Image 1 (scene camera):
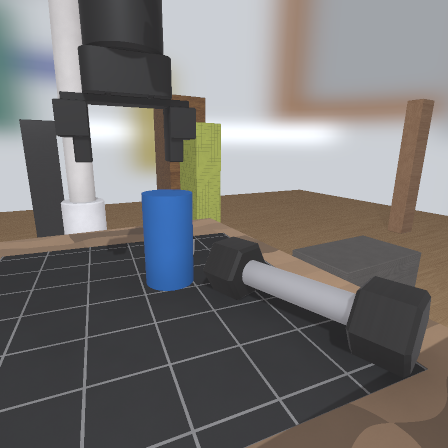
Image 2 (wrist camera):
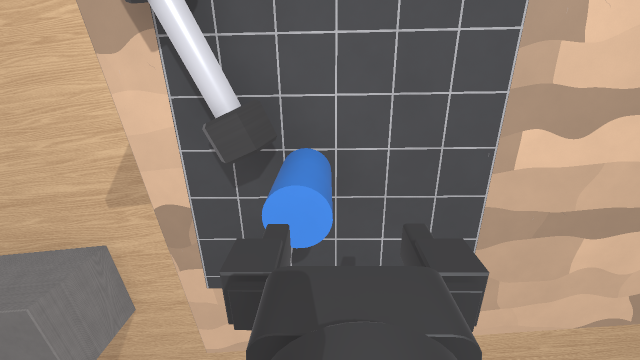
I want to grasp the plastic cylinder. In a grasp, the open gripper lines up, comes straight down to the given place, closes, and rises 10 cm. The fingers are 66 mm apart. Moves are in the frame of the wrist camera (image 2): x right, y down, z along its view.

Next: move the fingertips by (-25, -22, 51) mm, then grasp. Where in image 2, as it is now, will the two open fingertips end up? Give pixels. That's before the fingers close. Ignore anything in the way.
(265, 198) and (350, 198)

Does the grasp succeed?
Yes.

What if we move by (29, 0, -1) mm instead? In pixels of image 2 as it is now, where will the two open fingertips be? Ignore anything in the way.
(338, 241) and (449, 241)

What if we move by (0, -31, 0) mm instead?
(290, 188) and (401, 187)

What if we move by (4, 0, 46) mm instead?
(301, 227) and (389, 227)

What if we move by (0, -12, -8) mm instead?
(289, 222) and (405, 221)

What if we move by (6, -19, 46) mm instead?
(305, 202) and (392, 201)

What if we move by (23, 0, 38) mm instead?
(326, 229) and (417, 229)

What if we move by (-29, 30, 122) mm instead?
(274, 245) and (338, 245)

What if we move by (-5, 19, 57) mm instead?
(292, 248) and (374, 248)
